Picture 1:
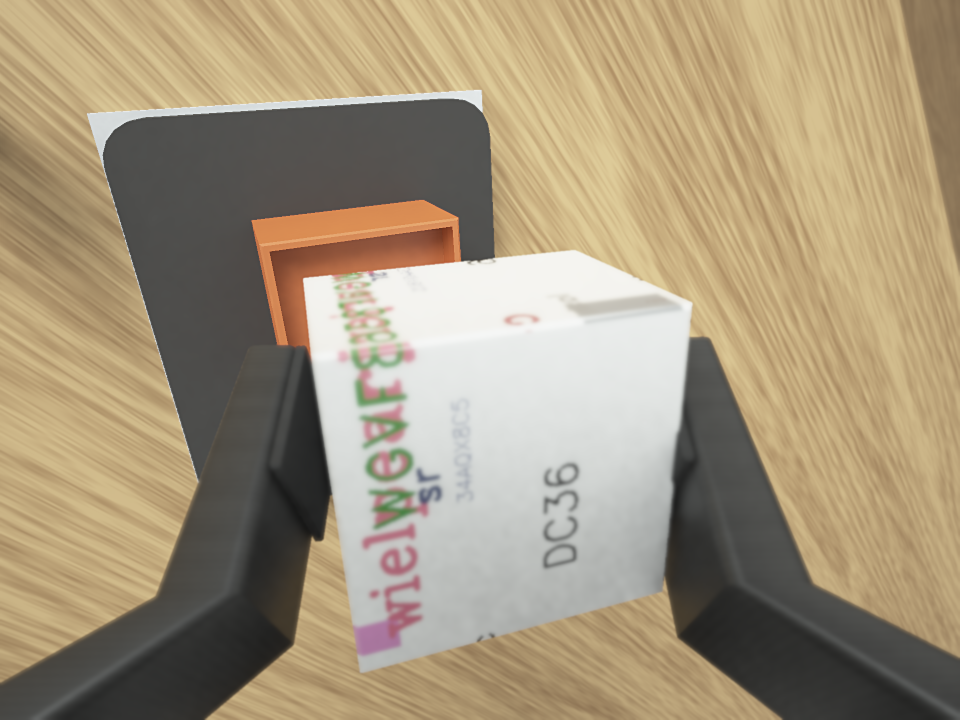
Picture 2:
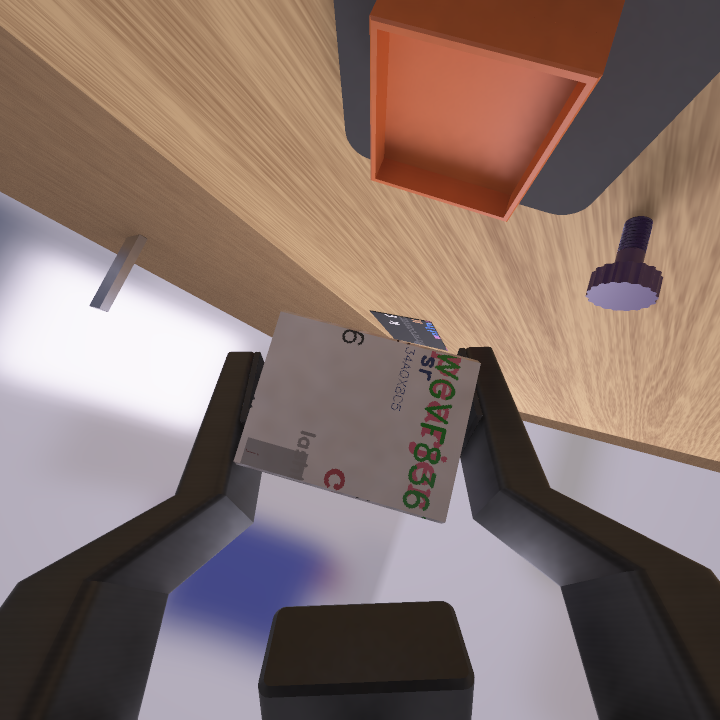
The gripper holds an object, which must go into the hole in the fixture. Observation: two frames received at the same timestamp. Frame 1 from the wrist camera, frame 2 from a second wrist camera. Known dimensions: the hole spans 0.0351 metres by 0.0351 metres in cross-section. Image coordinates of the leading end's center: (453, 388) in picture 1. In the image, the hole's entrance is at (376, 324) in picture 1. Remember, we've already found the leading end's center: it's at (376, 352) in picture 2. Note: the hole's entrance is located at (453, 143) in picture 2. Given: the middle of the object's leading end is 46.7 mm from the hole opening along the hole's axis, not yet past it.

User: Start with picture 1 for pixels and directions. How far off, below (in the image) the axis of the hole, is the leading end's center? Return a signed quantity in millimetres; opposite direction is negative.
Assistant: -7.4

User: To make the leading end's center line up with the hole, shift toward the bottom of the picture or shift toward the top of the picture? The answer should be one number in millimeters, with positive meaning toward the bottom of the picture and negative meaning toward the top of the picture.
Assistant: 7.4

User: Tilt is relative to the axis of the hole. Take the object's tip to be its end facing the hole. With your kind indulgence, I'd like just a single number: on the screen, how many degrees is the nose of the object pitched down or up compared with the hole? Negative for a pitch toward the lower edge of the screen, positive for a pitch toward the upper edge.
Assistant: -2°

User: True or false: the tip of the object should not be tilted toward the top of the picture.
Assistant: False

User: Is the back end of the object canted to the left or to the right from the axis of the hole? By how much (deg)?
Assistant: Left, 6°

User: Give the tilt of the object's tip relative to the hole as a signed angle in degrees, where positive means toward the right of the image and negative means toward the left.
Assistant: +6°

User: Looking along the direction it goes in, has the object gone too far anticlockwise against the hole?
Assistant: No

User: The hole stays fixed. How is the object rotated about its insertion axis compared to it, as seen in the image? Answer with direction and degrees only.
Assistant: clockwise 2 degrees

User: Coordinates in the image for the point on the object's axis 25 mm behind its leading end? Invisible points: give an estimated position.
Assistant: (519, 493)

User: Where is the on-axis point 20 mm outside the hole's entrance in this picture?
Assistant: (403, 362)

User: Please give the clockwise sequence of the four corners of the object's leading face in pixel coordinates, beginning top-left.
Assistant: (307, 280), (570, 253), (565, 471), (342, 516)

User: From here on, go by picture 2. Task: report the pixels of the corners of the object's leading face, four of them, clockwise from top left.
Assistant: (284, 310), (477, 360), (437, 379), (314, 347)

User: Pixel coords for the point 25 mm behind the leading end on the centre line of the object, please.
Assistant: (344, 471)

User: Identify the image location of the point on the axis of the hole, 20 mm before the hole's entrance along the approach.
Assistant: (423, 223)

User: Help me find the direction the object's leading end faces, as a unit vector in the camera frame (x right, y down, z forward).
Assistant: [0.26, -0.95, 0.14]

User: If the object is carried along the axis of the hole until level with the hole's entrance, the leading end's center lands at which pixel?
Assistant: (446, 169)

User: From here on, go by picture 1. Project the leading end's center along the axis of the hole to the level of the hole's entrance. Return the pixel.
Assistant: (372, 289)
